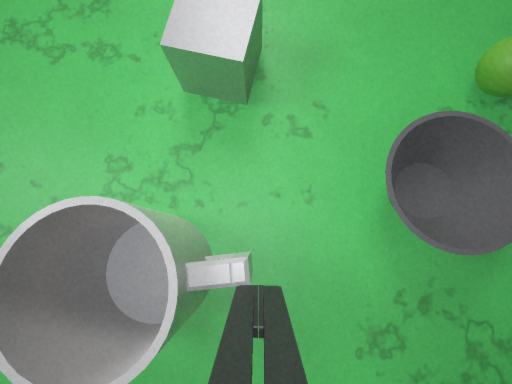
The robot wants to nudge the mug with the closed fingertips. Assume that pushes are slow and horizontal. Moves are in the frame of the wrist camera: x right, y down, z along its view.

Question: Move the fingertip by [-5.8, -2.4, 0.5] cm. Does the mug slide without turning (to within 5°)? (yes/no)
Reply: no

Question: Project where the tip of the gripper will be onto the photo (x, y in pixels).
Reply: [128, 230]

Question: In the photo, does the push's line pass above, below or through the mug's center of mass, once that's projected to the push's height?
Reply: Above it

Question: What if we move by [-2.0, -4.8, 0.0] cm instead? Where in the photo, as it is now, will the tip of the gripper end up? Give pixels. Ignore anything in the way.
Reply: [211, 176]

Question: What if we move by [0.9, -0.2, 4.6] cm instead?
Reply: [273, 257]
